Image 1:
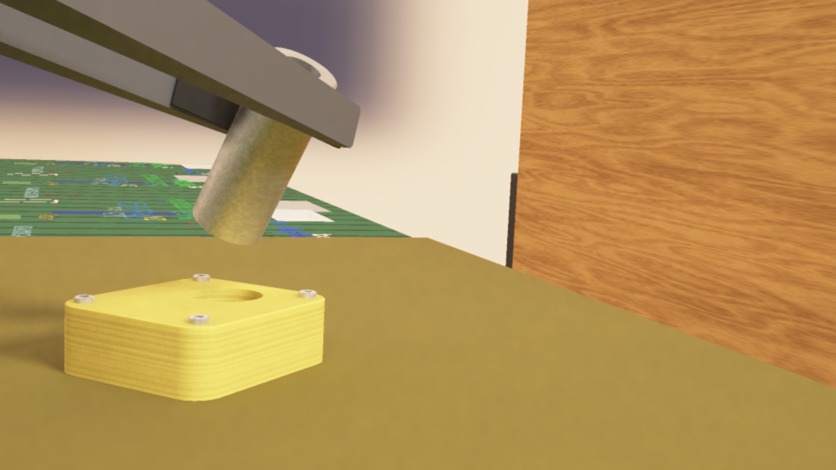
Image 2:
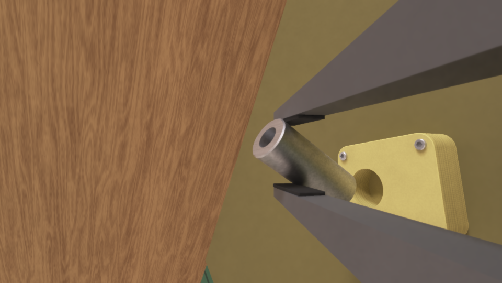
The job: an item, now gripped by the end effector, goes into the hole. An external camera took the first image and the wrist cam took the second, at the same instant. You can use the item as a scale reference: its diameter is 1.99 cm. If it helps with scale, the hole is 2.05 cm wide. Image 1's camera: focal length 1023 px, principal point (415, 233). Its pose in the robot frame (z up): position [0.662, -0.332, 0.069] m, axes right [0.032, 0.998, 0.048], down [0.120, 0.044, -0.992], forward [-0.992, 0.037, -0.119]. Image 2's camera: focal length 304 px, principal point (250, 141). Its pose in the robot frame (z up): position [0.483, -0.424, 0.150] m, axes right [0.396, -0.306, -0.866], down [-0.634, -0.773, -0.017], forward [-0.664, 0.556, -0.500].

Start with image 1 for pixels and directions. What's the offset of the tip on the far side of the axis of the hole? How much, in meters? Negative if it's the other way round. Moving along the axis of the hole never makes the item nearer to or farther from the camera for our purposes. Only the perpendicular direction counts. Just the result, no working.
0.000
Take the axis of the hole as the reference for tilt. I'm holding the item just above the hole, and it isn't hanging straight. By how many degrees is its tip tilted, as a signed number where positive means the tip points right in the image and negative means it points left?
-21°
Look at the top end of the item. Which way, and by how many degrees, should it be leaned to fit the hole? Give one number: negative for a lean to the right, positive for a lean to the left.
+21°
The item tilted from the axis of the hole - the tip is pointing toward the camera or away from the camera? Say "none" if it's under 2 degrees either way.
Away
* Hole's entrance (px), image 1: (225, 294)
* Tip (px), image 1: (227, 222)
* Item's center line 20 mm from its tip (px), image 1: (256, 162)
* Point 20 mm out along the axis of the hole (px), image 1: (227, 221)
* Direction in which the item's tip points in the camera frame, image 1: [-0.46, 0.79, 0.40]
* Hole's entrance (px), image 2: (366, 188)
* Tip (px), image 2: (338, 190)
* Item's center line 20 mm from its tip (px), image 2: (312, 170)
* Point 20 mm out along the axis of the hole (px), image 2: (338, 190)
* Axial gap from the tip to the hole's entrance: 0.020 m
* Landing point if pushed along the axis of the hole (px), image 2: (366, 188)
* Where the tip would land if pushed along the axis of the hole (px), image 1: (225, 294)
